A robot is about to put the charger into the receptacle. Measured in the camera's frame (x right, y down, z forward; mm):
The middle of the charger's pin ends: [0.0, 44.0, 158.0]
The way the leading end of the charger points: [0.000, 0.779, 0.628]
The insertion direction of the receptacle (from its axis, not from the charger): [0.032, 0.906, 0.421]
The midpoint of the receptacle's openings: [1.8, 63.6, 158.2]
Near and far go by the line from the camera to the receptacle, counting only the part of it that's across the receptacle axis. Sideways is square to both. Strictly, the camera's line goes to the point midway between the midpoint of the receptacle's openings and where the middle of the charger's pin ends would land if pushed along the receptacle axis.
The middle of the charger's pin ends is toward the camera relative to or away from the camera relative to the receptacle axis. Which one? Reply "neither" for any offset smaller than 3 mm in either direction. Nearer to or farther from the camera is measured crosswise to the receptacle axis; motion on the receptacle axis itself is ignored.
Away
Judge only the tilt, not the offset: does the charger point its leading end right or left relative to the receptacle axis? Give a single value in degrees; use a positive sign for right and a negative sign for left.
-1
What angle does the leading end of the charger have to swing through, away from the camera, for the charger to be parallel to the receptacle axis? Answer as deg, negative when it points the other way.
-14
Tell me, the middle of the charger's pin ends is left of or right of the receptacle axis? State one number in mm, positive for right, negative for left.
-1.0
